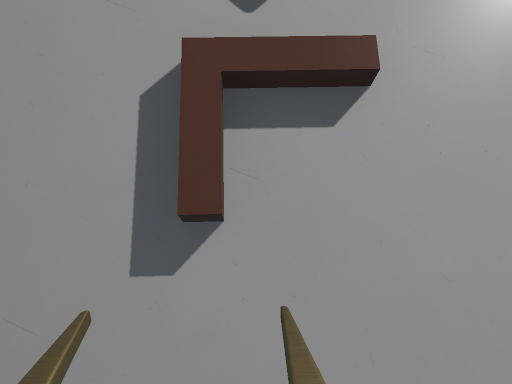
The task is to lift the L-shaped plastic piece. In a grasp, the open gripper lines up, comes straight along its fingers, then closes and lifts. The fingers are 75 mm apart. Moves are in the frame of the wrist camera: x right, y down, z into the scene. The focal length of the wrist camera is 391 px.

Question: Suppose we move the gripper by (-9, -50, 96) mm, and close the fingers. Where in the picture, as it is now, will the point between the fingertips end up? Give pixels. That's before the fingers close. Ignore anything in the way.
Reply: (198, 189)

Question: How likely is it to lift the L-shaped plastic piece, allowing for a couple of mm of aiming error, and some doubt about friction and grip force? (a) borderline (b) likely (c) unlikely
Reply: a
